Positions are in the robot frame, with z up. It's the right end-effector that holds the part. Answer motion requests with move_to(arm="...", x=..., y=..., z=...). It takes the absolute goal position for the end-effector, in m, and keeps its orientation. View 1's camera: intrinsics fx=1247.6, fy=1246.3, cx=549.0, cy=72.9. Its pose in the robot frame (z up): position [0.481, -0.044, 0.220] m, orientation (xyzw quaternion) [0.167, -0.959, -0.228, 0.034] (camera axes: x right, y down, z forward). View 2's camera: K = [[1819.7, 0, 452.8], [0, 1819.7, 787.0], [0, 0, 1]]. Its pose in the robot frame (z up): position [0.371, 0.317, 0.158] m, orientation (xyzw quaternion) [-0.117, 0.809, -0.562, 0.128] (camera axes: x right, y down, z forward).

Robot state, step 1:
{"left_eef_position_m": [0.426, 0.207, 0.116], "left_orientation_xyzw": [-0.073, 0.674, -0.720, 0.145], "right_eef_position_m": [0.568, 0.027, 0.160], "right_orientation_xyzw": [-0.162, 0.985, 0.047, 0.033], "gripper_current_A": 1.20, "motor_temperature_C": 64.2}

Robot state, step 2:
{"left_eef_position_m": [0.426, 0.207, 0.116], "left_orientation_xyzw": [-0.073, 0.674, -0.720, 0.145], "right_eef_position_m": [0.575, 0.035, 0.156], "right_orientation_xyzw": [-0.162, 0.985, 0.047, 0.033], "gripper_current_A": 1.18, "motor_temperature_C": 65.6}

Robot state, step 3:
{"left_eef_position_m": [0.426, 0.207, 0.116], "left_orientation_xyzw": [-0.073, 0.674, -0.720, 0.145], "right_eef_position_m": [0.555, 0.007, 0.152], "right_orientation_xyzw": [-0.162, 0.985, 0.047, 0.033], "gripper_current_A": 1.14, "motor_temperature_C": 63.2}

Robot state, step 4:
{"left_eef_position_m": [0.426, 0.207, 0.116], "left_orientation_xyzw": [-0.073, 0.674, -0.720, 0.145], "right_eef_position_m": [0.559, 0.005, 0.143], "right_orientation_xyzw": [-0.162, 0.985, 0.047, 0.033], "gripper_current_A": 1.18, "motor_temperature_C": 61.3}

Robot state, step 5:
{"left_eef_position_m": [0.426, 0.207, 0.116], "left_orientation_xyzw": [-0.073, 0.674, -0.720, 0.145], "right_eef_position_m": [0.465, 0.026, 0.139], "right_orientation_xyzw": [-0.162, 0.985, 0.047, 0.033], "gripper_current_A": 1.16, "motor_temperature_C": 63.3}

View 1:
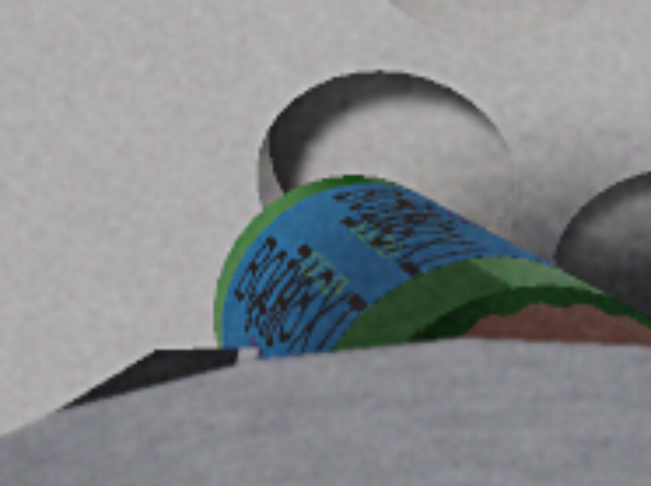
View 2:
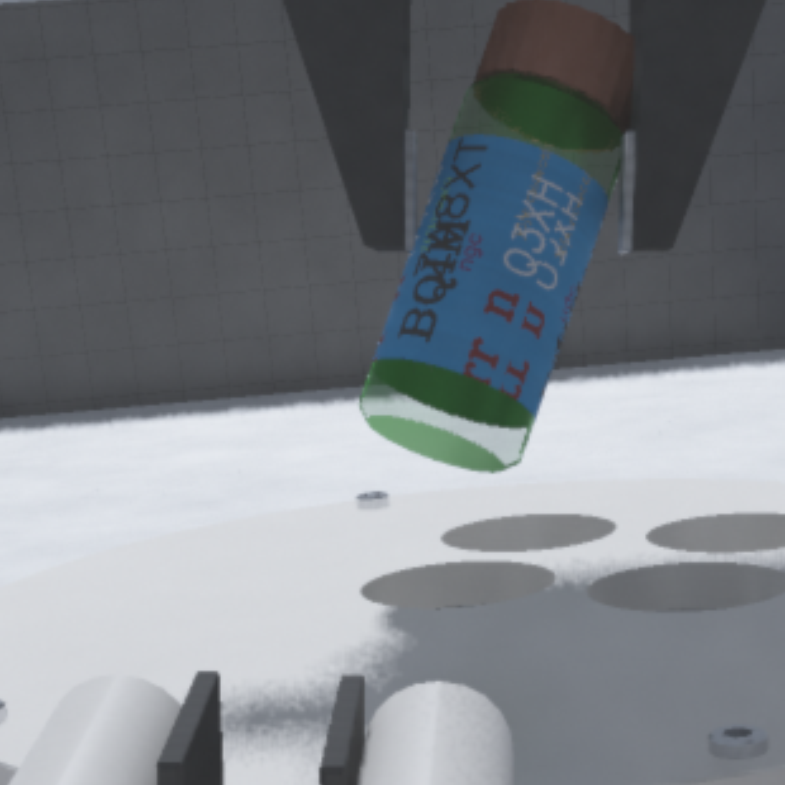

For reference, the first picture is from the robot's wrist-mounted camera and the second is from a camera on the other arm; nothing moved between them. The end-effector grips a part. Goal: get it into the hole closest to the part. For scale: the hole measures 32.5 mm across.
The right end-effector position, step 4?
[0.559, 0.005, 0.143]
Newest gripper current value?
1.16 A
